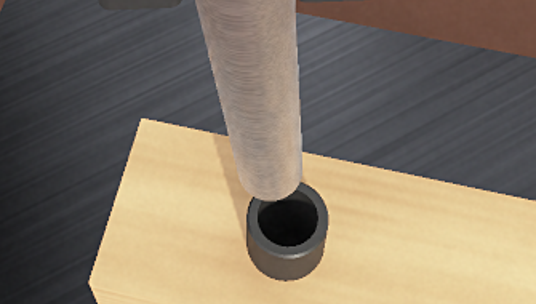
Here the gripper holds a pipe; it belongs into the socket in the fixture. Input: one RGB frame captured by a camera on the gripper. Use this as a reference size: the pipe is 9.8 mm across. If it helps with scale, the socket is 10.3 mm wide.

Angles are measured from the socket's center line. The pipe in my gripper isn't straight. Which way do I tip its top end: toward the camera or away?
Away from the camera.
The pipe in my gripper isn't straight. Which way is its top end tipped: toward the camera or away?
Toward the camera.
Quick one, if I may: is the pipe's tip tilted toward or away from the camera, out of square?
Away
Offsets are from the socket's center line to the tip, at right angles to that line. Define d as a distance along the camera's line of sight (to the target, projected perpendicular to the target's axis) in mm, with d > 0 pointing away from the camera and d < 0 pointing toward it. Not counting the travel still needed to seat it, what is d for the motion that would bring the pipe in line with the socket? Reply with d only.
1.1
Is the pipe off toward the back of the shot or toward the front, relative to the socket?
Toward the front
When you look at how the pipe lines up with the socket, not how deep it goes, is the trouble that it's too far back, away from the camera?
No
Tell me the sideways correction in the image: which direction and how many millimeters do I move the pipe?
Right, 3.3 mm
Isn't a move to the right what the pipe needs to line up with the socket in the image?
Yes
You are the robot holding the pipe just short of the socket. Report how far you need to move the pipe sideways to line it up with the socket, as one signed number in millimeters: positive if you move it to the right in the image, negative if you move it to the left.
+3.3 mm
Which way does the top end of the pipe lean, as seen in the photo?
Left
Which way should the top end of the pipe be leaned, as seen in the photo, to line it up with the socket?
Right
